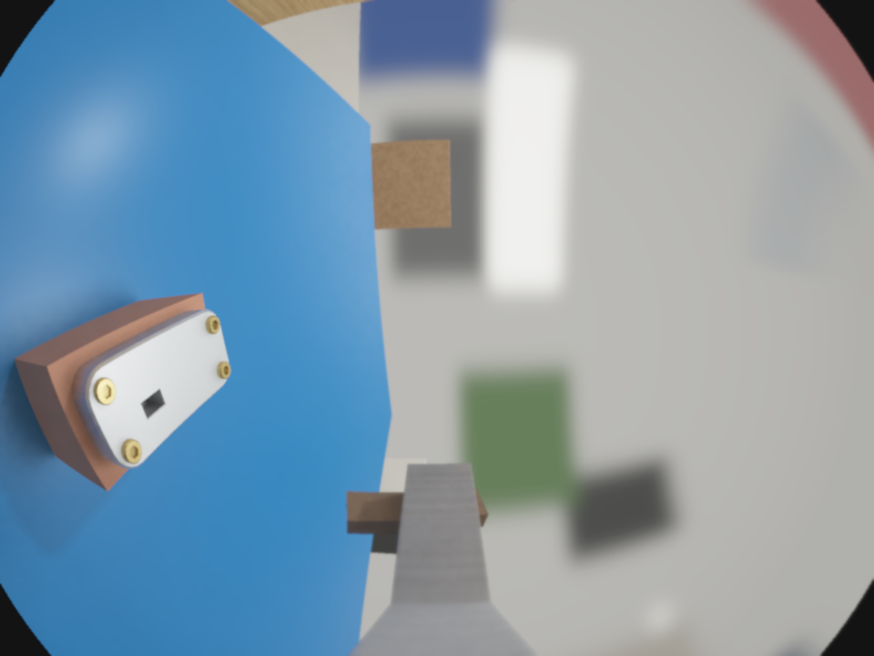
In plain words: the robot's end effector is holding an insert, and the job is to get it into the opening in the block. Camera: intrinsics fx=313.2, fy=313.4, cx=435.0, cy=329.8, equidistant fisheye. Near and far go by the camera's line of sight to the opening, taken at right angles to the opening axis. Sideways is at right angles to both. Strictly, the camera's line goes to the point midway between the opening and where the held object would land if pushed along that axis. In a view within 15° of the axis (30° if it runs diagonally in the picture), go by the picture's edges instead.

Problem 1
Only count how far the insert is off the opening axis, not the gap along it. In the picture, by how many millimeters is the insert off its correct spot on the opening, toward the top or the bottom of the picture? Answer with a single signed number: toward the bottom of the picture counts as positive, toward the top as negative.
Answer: +17 mm

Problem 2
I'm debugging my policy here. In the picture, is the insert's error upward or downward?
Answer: Downward

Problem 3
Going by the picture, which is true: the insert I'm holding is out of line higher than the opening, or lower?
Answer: lower

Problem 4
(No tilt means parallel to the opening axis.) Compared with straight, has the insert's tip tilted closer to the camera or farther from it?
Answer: Closer to the camera.

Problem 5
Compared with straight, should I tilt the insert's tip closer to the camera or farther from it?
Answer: Farther from the camera.
